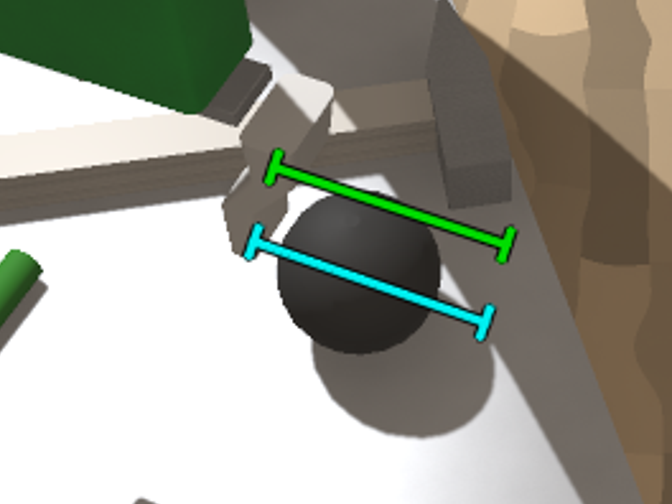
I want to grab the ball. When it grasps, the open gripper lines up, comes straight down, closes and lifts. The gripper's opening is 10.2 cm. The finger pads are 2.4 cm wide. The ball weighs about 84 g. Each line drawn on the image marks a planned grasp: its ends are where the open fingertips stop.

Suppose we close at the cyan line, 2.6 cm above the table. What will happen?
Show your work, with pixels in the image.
Open fingertips: [253, 241] and [485, 322]
Way in: clear.
The fingers overlap it by 3.8 cm from their tips.
Width at the pads: 6.4 cm
Once gripped, the pads press on it head-on.
Weight: about 84 g
Center of mass: [359, 272], 0.1 cm horizontally from the middle of where it's gripped
The pads can hold that.
Answer: It's held firmly, and lifts cleanly.
